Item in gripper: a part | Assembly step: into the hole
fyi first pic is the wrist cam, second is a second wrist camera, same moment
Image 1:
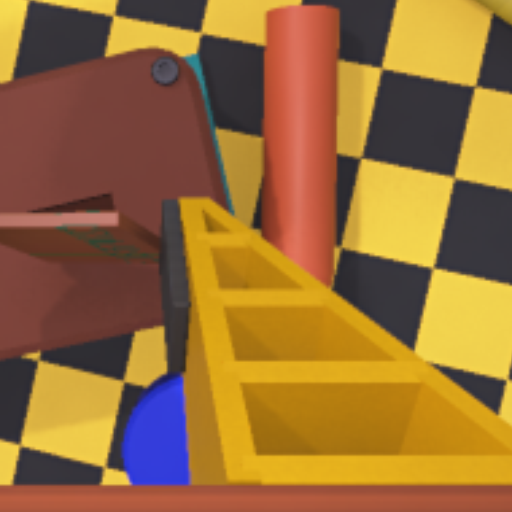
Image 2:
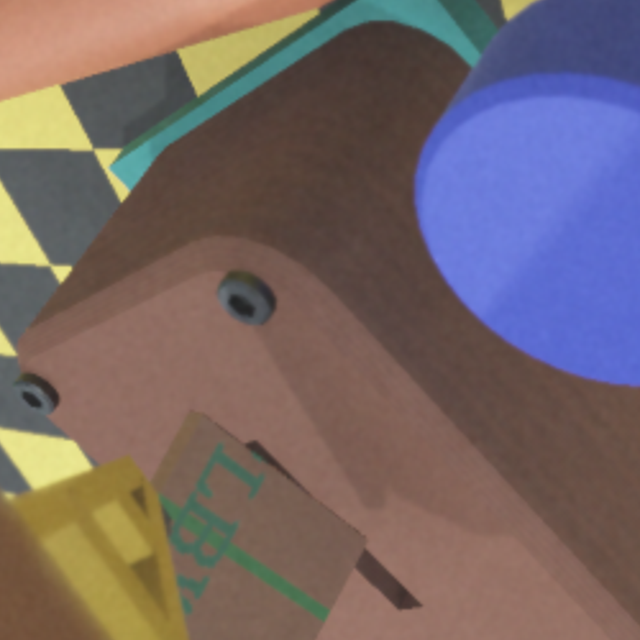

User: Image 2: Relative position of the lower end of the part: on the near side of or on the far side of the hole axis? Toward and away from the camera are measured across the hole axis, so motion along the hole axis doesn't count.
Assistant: Near side
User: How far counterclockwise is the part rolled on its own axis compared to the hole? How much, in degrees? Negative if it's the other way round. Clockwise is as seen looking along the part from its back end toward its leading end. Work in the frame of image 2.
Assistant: -13
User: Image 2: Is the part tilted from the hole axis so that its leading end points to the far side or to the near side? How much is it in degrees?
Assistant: 19° to the near side
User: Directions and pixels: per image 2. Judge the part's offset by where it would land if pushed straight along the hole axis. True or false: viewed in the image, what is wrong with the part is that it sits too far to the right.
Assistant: False
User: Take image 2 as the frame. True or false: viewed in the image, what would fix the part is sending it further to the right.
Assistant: True
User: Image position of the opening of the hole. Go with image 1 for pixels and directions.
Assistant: [43, 219]
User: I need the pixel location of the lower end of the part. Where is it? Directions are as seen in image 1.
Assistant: [114, 257]
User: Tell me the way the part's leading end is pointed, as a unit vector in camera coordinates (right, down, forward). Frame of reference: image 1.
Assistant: [0.35, 0.22, 0.91]
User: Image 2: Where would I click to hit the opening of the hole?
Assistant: [330, 529]
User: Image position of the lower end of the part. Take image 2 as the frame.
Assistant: [284, 477]
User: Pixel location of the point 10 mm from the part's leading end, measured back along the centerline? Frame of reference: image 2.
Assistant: [232, 573]
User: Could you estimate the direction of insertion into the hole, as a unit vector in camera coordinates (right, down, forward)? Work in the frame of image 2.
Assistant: [0.47, -0.78, 0.41]
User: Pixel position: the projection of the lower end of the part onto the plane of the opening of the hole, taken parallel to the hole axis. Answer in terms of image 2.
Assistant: [309, 436]
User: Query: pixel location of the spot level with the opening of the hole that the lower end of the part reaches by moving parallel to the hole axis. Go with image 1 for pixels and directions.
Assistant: [117, 255]
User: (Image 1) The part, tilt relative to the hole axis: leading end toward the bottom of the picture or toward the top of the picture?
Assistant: Down
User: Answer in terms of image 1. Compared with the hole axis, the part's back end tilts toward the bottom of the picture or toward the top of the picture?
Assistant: Up
